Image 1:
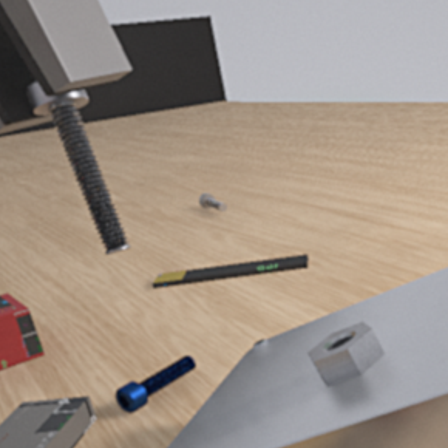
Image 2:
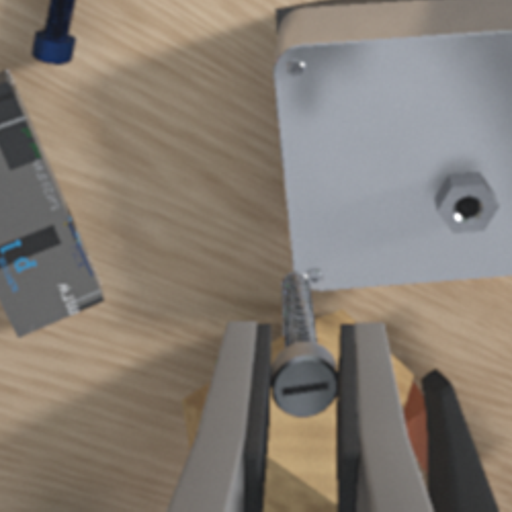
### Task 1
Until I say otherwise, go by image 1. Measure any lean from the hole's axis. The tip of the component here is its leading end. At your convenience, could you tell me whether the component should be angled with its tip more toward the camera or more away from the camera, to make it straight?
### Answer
Away
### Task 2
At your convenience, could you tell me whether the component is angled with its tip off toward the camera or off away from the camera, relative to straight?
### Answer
Toward
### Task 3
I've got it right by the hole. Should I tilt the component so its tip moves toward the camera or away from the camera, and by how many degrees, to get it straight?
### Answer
Tip away from the camera, 7°
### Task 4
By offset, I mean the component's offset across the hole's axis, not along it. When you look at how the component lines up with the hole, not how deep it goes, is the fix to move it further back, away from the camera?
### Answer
No
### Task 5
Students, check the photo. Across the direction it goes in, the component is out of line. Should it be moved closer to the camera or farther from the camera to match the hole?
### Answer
Closer
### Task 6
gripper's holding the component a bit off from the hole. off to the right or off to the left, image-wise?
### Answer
to the left
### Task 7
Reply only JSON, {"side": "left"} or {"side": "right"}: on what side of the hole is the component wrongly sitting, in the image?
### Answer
{"side": "left"}
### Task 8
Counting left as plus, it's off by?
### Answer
31.0 mm
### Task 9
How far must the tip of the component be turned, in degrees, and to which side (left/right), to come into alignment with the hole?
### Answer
10 degrees, right
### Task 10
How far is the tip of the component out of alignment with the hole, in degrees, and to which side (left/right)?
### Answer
10 degrees, left
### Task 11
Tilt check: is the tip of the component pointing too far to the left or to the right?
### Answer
left
